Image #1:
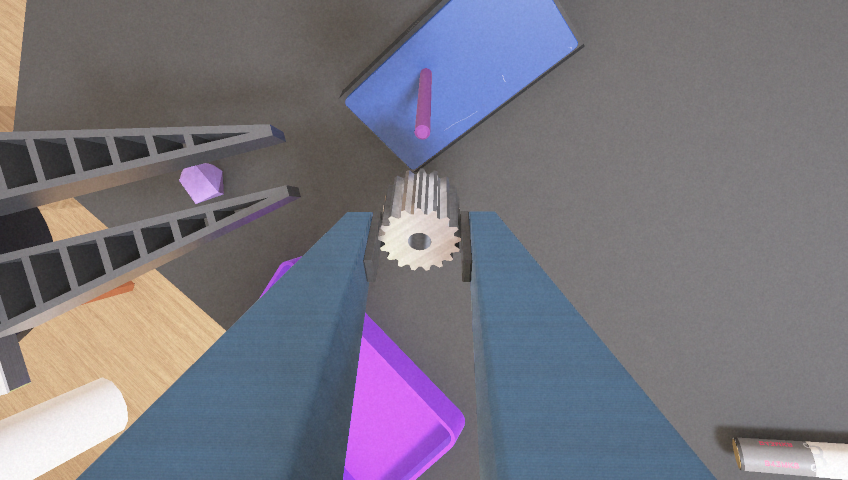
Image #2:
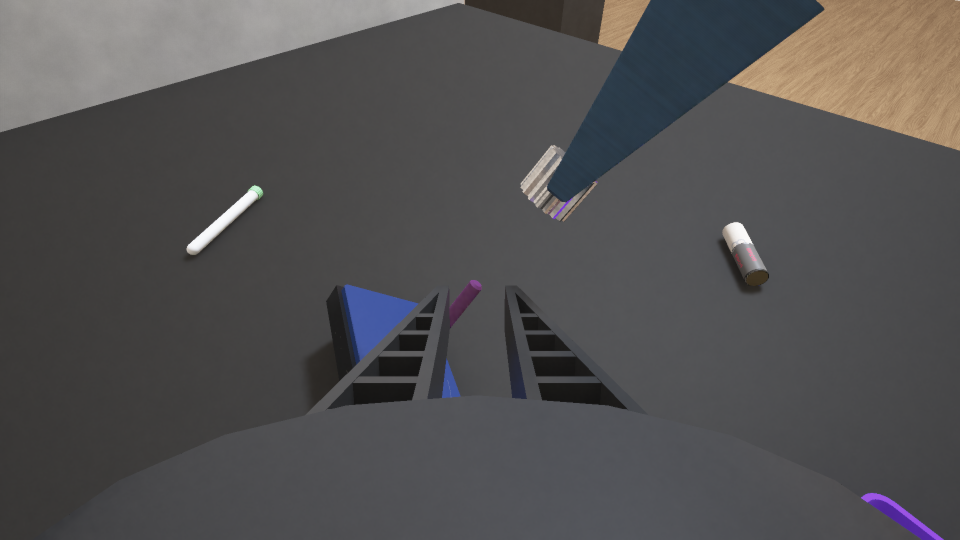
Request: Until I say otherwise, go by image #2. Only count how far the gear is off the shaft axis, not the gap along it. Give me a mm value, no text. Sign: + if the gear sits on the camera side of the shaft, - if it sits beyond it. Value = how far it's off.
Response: -1
